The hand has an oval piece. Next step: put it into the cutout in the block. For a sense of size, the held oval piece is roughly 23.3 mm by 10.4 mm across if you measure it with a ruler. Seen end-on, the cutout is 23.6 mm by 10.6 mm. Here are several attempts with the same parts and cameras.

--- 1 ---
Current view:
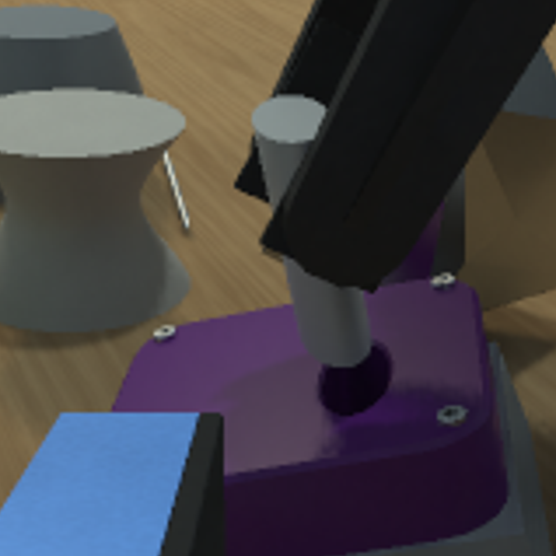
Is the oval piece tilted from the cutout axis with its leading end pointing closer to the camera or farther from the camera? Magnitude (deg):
2 degrees farther

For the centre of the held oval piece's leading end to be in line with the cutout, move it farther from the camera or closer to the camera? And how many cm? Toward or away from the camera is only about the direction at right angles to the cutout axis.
0.11 cm closer

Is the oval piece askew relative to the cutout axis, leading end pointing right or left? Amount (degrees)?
2 degrees left

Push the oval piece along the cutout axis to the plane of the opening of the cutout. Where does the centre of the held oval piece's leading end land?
(344,374)

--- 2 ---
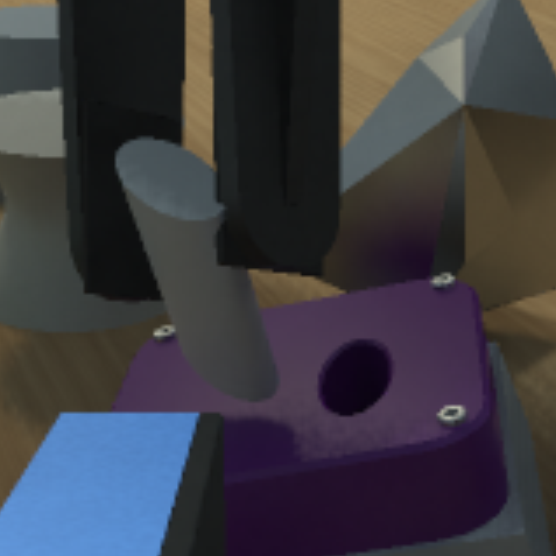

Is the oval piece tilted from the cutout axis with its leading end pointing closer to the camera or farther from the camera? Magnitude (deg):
19 degrees farther

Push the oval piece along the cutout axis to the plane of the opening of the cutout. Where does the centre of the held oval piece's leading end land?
(241,404)

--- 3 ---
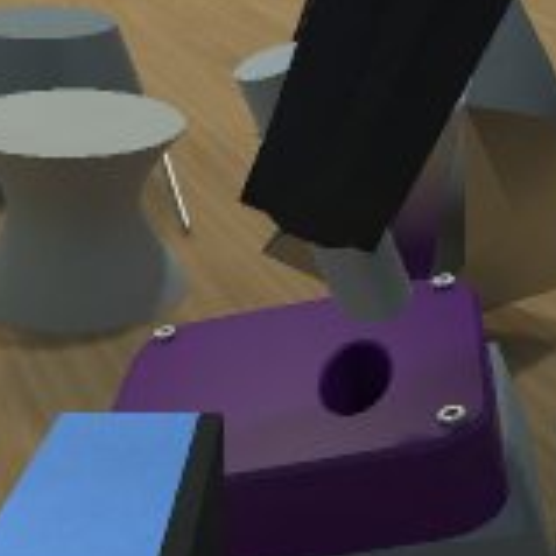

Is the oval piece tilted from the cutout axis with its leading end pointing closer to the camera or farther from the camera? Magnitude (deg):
3 degrees closer

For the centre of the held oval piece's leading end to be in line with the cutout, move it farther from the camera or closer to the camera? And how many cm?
1.40 cm farther

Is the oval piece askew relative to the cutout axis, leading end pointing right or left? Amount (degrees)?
9 degrees right

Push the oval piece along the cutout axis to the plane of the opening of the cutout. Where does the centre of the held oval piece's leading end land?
(399,410)

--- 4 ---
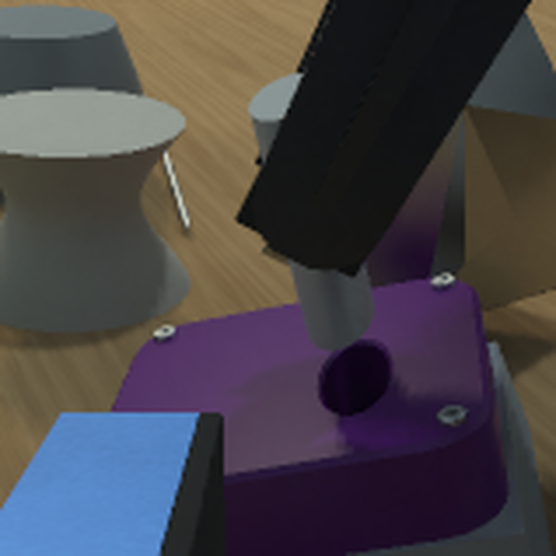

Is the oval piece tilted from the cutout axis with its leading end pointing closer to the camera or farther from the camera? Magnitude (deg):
0 degrees

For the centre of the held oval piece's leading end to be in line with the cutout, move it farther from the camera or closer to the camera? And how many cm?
0.00 cm

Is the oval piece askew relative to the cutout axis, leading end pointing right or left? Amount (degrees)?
0 degrees

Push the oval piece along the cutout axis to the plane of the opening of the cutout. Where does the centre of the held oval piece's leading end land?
(355,374)
